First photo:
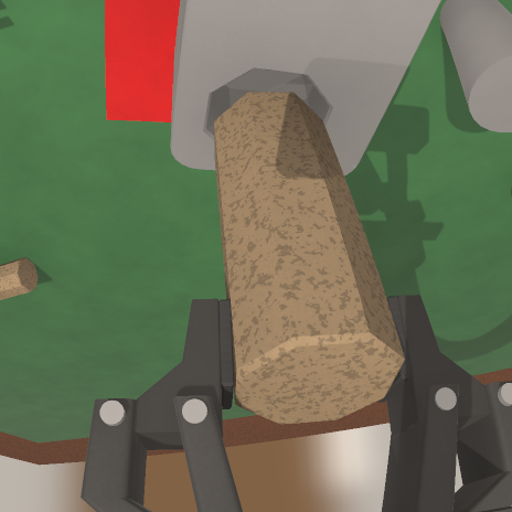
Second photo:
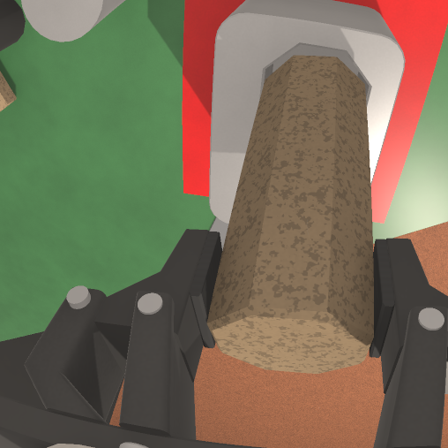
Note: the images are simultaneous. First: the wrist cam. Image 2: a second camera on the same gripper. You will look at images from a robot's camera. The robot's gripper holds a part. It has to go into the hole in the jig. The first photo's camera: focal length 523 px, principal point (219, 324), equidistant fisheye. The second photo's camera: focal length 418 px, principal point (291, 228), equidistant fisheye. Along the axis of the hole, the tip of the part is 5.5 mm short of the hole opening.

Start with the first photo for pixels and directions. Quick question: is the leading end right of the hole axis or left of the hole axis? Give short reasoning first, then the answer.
Leading end at (267, 136), hole at (267, 118)
Gap along the axis ≈ 5.5 mm
Pushed straight in, it lands at (265, 124)
Its miss has a component of 2.4 px left
Scale that way ≈ 3.2 px/mm
Offset = 2.4 / 3.2 = 0.7 mm
=> Left
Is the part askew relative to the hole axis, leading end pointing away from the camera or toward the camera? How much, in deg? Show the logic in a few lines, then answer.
If it were straight, the part would be seen about 45° from end-on
It's seen about 34° from end-on
Its rear end leans 45 - 34 = 11° toward the camera, so its leading end points away from the camera
=> Away, 11°
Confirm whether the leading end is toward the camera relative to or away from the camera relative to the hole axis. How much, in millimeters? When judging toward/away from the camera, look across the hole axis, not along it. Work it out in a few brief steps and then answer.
The first photo: leading end at (267, 136), hole at (267, 118)
The second photo: leading end at (314, 95), hole at (314, 97)
Let g be the gap along the axis, d the offset away from the first photo's camera, and s the offset to the right in the first photo
s ≈ -0.8 mm
In the first photo it looks 5.7 mm out along the axis: 0.68 g + 0.73 d = 5.7
In the second photo it looks -0.4 mm out along the axis: 0.39 g - 0.9 d + 0.19 s = -0.4
Solving: g = 5.5 mm, d = 2.7 mm
=> Away, 2.7 mm
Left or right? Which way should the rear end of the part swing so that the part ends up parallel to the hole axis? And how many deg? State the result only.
Left, 3°
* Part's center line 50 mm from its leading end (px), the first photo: (292, 250)
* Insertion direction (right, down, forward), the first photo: [-0.03, -0.91, 0.42]
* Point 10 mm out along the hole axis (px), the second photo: (313, 108)
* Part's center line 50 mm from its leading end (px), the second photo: (303, 208)
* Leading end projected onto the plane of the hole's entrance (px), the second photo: (315, 90)
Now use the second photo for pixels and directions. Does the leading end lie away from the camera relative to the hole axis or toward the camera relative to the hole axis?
Toward
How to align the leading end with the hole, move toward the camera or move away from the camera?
Away
